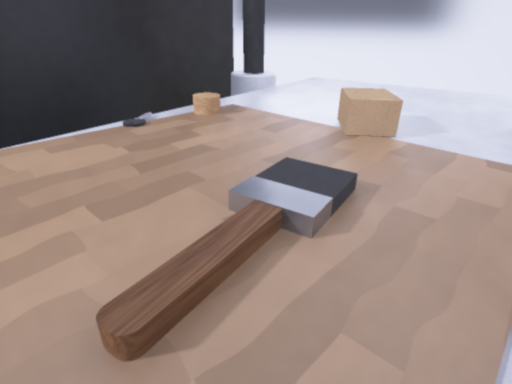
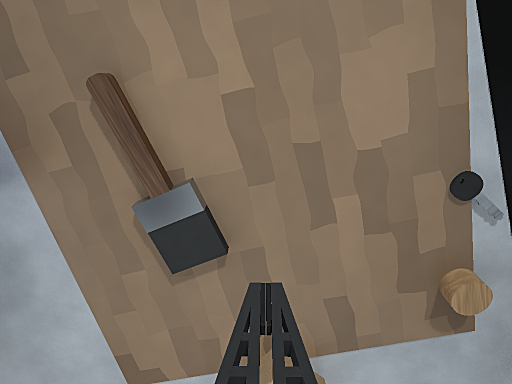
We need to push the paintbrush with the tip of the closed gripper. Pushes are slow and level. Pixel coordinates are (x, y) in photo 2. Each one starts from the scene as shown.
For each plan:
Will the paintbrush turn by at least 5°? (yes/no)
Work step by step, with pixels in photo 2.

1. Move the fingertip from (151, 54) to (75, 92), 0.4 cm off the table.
Center of mass: (165, 197)
Looking along the push, its line passes 10.1 cm right of the center of mass.
Pushing on the right turns it counterclockwise.
Answer: yes

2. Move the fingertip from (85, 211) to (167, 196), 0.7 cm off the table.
Center of mass: (165, 197)
Looking along the push, its line passes 0.1 cm left of the center of mass.
That leaves almost no lever to turn it.
Answer: no

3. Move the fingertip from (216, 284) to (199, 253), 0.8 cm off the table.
Center of mass: (165, 197)
Looking along the push, its line passes 0.3 cm right of the center of mass.
That leaves almost no lever to turn it.
Answer: no

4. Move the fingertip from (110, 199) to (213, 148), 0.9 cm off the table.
Center of mass: (165, 197)
Looking along the push, its line passes 1.8 cm left of the center of mass.
Pushing on the left turns it clockwise.
Answer: yes

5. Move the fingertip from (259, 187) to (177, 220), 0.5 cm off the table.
Center of mass: (165, 197)
Looking along the push, its line passes 2.4 cm left of the center of mass.
Pushing on the left turns it clockwise.
Answer: yes

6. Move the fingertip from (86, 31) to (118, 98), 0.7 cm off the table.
Center of mass: (165, 197)
The line of the push goes through the center of mass.
That leaves almost no lever to turn it.
Answer: no
